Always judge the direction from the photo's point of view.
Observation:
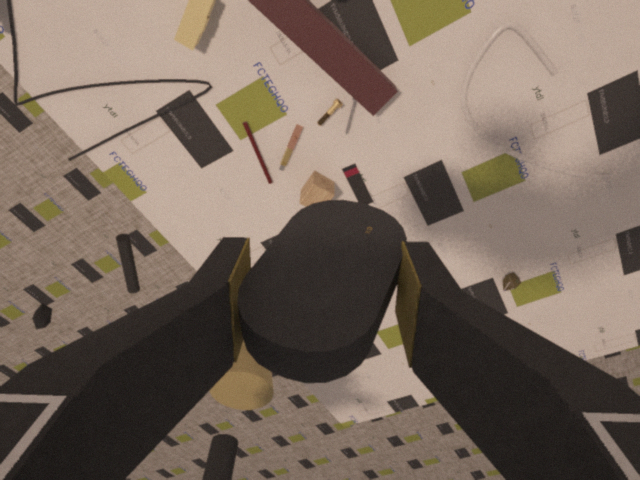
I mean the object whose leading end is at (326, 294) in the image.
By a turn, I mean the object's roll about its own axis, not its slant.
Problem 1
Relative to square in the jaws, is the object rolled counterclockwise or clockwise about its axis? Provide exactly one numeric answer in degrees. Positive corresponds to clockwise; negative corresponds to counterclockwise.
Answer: 21.8
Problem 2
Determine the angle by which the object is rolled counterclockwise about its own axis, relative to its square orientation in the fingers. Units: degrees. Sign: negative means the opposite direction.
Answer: -21.8
